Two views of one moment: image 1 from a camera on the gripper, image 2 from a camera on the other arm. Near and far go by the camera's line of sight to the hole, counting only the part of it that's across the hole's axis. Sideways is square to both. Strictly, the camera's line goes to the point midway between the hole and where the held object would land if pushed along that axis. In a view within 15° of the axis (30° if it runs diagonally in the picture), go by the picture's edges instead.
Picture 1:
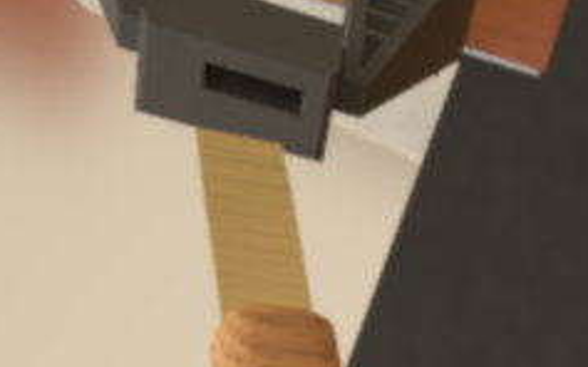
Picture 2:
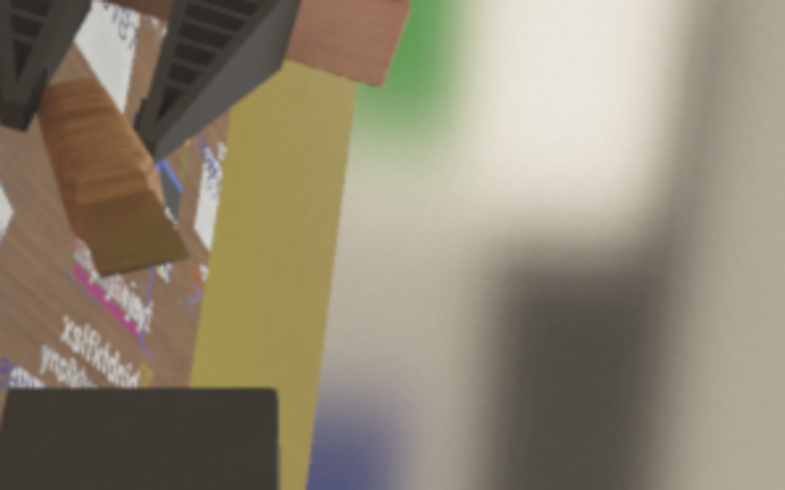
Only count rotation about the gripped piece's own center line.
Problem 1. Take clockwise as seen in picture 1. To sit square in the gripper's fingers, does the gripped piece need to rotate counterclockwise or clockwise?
Counterclockwise
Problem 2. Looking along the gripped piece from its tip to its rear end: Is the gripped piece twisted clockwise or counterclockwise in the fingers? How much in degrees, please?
Counterclockwise, 25°
